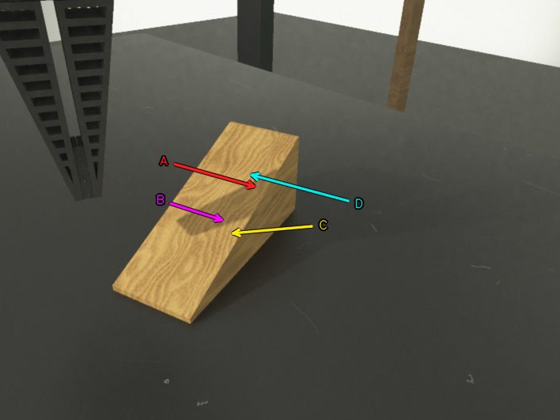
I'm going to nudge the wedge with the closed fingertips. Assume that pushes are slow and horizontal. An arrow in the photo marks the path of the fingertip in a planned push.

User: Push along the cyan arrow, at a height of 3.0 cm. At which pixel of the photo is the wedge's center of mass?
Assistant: (230, 205)

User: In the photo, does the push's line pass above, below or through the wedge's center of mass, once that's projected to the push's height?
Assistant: Above it

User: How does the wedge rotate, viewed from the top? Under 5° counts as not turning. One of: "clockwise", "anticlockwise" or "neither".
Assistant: anticlockwise
